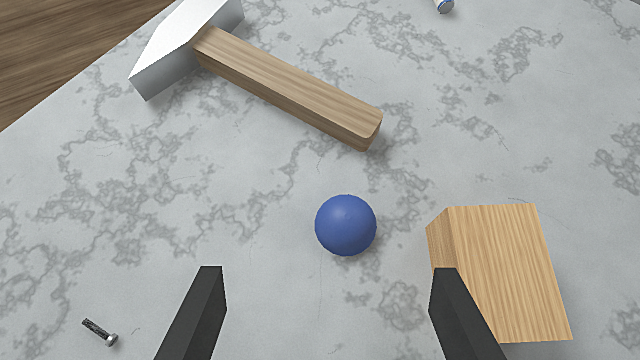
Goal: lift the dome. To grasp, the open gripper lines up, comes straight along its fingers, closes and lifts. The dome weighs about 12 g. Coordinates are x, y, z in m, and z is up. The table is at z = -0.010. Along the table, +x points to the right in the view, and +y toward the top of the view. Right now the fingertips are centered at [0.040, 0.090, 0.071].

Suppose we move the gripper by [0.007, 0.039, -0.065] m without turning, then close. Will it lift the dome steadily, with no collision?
No.

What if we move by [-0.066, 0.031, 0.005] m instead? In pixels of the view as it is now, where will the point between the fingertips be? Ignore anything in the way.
[179, 214]

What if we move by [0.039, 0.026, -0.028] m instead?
[401, 242]

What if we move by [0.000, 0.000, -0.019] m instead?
[326, 291]

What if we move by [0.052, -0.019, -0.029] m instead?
[434, 333]

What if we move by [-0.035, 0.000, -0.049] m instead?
[262, 296]

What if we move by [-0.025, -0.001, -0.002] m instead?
[269, 290]

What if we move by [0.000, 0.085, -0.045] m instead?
[325, 153]
